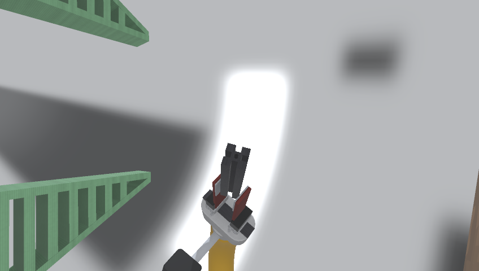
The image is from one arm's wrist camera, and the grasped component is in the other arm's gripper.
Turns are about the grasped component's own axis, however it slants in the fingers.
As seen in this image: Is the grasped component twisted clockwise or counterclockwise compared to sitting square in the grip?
Counterclockwise

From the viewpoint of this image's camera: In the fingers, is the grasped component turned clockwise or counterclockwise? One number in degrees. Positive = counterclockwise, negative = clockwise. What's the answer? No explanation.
26

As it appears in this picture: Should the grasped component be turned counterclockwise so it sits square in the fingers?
No
